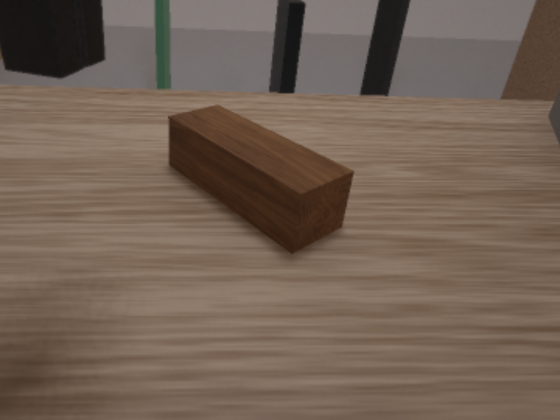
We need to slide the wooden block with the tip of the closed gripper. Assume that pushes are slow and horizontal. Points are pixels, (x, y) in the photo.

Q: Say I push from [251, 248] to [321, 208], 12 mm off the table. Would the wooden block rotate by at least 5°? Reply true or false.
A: true
